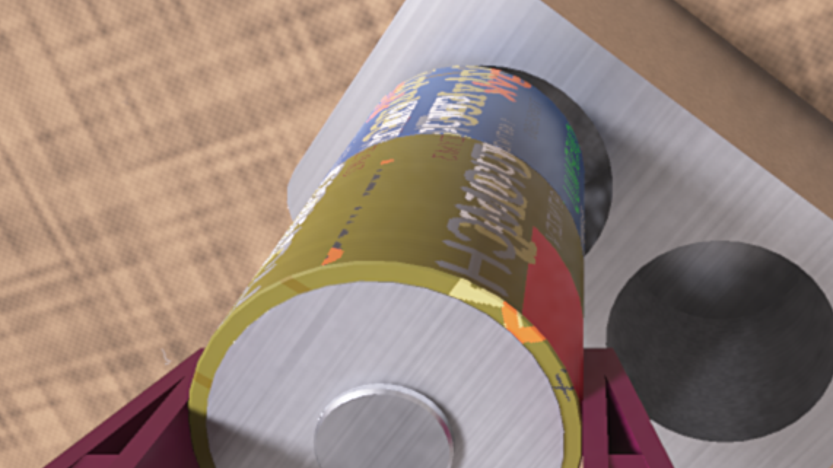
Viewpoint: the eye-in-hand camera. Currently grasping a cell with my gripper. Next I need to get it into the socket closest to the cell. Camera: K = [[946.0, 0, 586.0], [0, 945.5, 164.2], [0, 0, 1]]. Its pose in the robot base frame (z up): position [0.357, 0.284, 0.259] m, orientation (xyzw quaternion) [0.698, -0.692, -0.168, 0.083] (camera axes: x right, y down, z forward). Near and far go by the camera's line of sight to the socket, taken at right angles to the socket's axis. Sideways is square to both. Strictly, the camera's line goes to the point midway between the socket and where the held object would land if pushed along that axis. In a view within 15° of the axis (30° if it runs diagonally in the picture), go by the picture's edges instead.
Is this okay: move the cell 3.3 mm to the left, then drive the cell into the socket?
Not yet. That move goes the wrong way. Swing the cell's back end 6 deg to the left and 4 deg further from the camera, pivoting on its tip. Shift the cell 3.3 mm to the right. Then slide it straight in.
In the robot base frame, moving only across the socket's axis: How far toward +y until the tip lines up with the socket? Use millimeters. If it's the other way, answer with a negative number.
-2.9
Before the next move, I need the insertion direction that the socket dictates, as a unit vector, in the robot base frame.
[0.00, 0.00, -1.00]
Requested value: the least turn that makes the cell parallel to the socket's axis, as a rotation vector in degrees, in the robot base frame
[-7, 0, 0]
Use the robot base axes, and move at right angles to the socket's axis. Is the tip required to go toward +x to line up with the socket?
no
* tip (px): (470, 176)
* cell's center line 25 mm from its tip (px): (446, 252)
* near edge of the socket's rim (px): (553, 85)
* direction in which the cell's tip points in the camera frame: [0.00, -0.35, 0.94]
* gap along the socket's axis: 1.9 mm
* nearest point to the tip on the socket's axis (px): (490, 186)
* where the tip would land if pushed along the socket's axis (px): (473, 171)
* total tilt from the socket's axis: 7 deg
